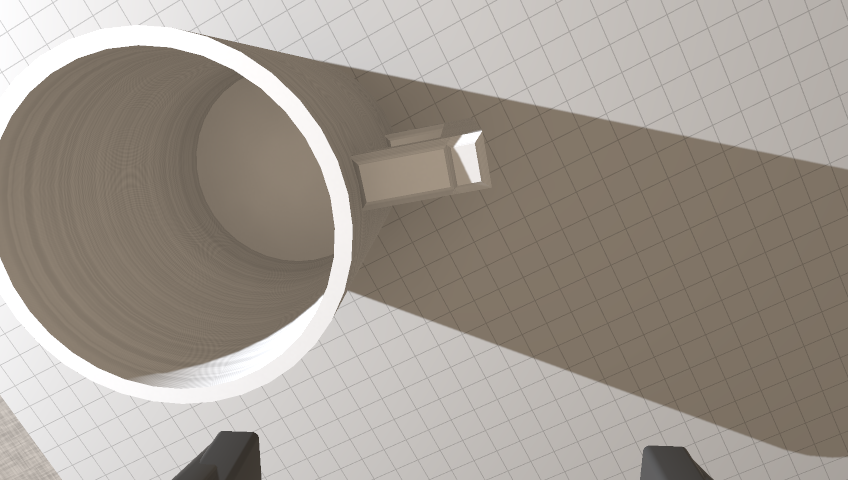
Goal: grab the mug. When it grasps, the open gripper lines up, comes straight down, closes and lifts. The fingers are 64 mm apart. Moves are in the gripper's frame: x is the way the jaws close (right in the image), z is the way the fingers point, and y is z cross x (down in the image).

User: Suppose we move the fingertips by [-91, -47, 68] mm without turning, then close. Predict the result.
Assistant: It's held firmly, and lifts cleanly.
